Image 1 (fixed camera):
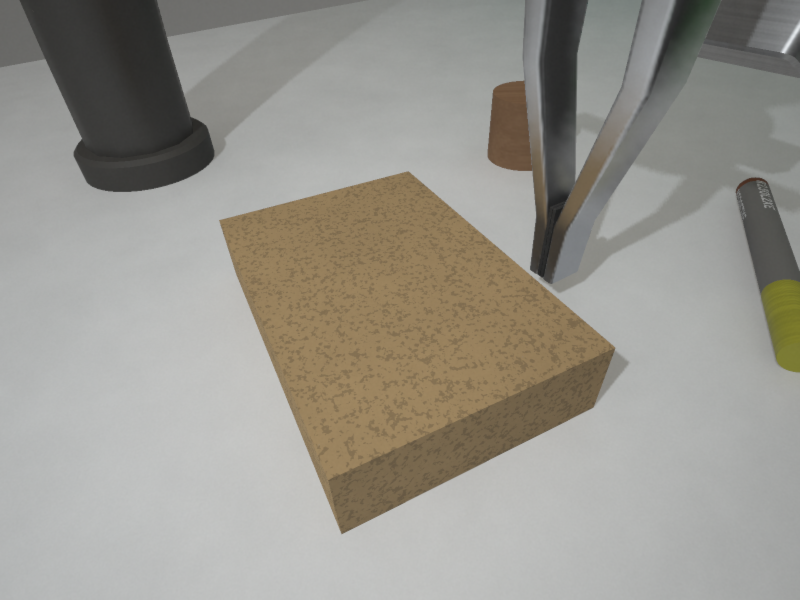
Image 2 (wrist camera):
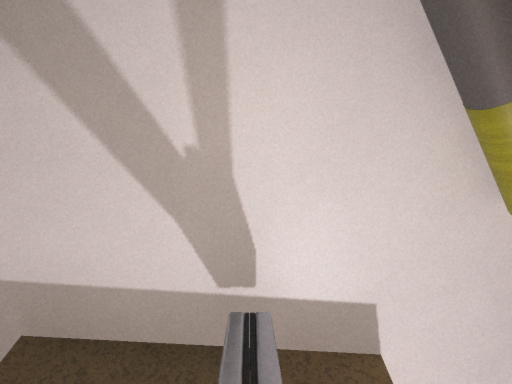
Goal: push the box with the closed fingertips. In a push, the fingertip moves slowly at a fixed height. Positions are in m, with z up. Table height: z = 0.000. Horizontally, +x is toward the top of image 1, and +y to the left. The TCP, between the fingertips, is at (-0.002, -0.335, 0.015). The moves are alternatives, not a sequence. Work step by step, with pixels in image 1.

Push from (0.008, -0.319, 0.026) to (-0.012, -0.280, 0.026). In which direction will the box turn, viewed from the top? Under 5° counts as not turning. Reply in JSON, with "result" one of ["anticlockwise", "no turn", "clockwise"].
Center of mass: (384, 302)
Path: (517, 239) to (435, 267)
The line of the push goes through the center of mass.
That leaves almost no lever to turn it.
Answer: {"result": "no turn"}

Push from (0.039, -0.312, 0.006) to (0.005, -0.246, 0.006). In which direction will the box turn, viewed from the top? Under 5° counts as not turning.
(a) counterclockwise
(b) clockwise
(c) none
Center of mass: (384, 302)
Path: (489, 238) to (361, 280)
Looking along the push, its line passes 0.031 m right of the center of mass.
Pushing on the right turns it counterclockwise.
Answer: a

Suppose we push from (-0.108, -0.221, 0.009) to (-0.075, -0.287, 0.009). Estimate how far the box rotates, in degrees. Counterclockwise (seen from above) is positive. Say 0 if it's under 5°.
Center of mass: (384, 302)
Path: (256, 509) to (465, 413)
Looking along the push, its line passes 0.060 m right of the center of mass.
Pushing on the right turns it counterclockwise.
Answer: 32

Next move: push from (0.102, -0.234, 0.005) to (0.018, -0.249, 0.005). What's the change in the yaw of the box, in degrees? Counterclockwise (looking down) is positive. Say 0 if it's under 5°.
Center of mass: (384, 302)
Path: (352, 188) to (370, 266)
Looking along the push, its line passes 0.001 m right of the center of mass.
That leaves almost no lever to turn it.
Answer: 0

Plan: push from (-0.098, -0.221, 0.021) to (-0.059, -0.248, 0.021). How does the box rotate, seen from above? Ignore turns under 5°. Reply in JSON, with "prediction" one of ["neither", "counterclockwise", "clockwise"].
Center of mass: (384, 302)
Path: (254, 456) to (354, 357)
Looking along the push, its line passes 0.013 m right of the center of mass.
Pushing on the right turns it counterclockwise.
Answer: {"prediction": "counterclockwise"}
